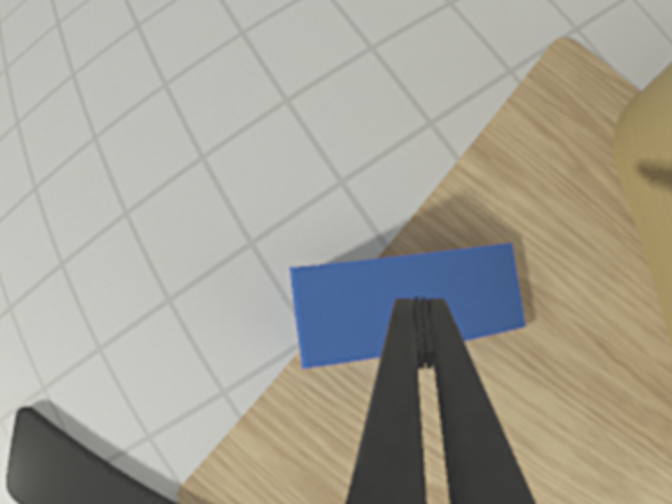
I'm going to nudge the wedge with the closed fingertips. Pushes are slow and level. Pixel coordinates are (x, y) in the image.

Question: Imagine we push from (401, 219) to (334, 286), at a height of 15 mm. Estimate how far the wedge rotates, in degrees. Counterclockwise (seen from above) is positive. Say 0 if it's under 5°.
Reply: 20
